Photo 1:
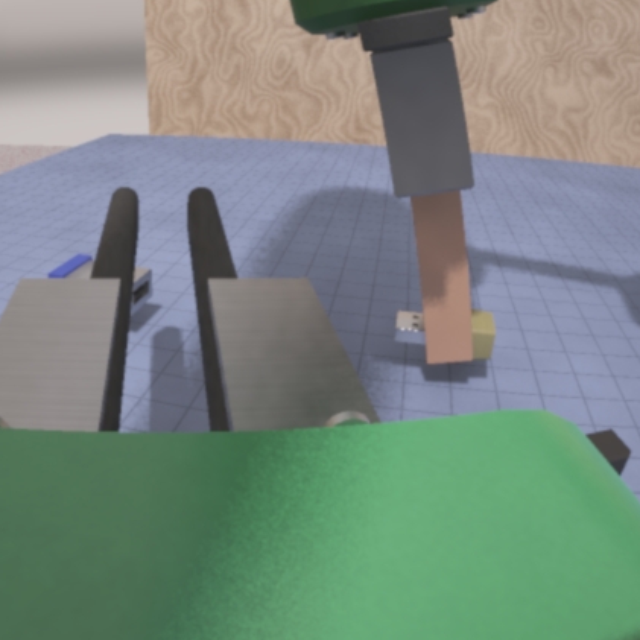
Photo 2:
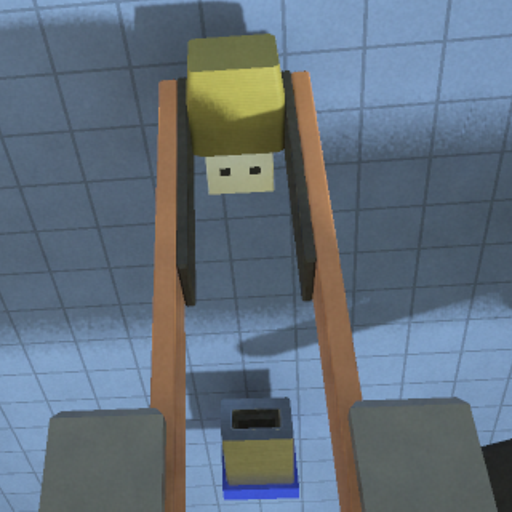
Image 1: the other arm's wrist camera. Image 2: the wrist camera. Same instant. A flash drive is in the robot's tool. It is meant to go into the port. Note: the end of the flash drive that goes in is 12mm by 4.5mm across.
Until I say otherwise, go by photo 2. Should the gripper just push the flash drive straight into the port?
Yes. It's lined up and straight, so slide it straight in.
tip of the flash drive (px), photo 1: (396, 325)
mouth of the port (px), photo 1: (141, 292)
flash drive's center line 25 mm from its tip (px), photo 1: (476, 334)
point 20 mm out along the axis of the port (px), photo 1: (196, 300)
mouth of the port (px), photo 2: (256, 418)
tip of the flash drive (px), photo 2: (240, 184)
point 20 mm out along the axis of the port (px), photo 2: (253, 375)
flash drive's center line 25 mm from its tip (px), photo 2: (233, 76)
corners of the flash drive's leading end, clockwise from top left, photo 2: (208, 177), (272, 174), (274, 192), (208, 195)
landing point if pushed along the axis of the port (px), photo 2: (256, 419)
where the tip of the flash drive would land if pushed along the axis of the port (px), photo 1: (141, 291)
